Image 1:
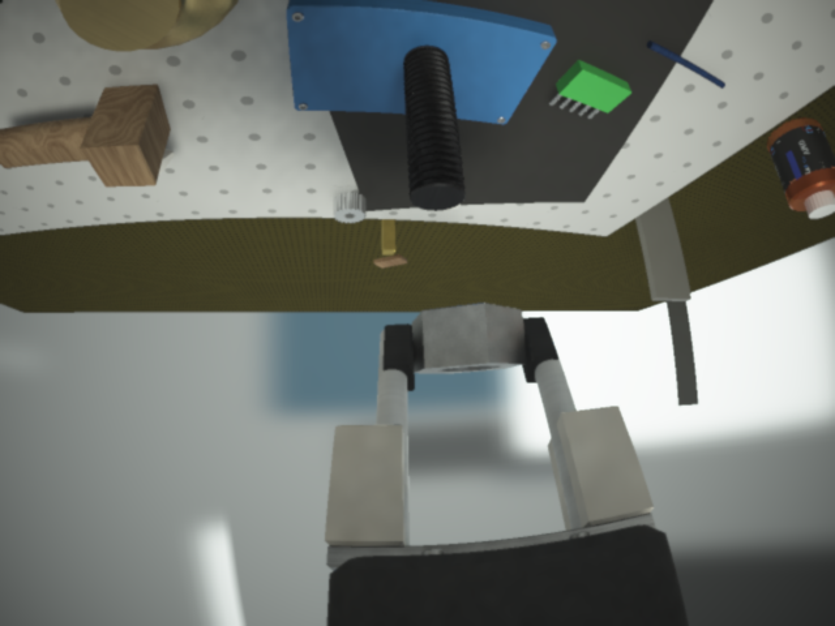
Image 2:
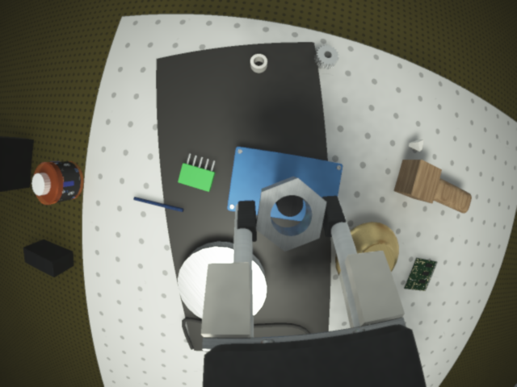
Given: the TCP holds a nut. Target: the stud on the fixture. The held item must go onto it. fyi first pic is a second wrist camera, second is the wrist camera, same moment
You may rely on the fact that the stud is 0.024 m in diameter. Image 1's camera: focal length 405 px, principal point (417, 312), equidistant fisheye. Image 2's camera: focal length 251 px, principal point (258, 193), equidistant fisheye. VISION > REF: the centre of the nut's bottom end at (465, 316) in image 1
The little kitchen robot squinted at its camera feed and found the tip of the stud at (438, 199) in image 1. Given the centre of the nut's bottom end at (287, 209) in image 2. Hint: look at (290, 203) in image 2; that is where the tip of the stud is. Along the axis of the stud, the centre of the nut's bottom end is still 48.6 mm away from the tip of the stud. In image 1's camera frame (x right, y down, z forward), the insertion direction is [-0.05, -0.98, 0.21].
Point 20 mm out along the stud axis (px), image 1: (441, 243)
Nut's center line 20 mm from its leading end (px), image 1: (468, 368)
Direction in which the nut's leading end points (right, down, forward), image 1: [-0.05, -0.98, 0.21]
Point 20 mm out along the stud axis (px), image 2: (293, 208)
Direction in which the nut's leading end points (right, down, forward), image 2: [0.01, -0.12, 0.99]
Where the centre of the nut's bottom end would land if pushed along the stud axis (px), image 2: (281, 199)
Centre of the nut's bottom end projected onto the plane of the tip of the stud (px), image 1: (455, 203)
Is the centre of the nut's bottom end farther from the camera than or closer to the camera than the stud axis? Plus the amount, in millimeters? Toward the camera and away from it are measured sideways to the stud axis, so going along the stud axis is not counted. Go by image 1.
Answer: Farther, 5.1 mm
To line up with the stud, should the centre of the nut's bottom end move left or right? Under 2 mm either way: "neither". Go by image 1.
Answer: Left
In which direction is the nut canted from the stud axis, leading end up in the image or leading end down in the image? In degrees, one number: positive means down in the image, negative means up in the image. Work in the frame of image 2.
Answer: 0
